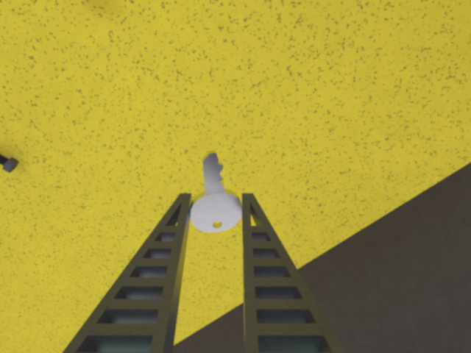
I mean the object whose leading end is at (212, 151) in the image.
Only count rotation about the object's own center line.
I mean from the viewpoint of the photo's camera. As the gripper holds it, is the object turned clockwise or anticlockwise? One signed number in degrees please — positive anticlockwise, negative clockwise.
+11
